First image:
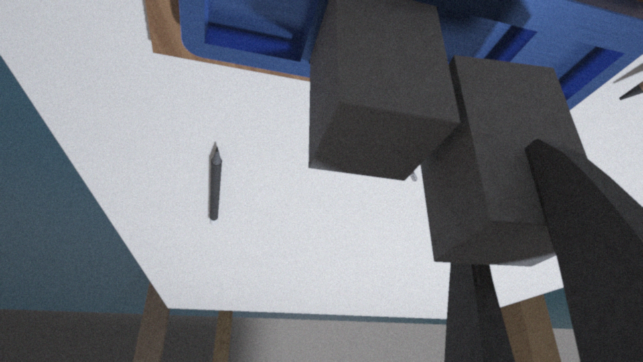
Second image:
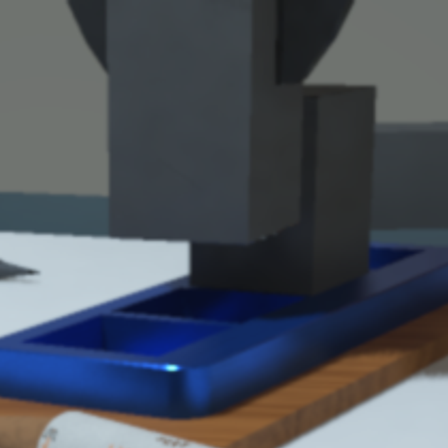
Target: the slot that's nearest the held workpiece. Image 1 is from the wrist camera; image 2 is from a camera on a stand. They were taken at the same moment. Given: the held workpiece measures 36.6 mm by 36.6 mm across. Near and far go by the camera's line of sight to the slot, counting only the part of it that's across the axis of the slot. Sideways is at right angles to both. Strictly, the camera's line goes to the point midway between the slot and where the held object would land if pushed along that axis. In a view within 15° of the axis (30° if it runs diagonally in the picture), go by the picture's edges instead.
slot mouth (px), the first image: (464, 58)
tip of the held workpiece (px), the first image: (477, 96)
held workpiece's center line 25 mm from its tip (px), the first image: (490, 151)
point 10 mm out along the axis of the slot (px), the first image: (468, 77)
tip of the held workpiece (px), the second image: (205, 231)
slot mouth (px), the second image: (209, 304)
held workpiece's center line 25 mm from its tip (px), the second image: (206, 128)
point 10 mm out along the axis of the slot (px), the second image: (209, 265)
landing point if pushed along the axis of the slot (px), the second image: (205, 305)
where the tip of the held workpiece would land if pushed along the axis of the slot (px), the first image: (468, 59)
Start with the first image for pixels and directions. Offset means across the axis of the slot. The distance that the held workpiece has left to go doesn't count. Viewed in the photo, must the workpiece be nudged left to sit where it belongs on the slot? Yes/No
Yes
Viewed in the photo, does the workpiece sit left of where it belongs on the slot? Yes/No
No
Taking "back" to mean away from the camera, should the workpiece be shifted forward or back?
forward
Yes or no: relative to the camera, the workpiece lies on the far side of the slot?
Yes
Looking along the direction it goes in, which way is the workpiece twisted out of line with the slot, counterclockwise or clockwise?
It's twisted 6° counterclockwise out of line.
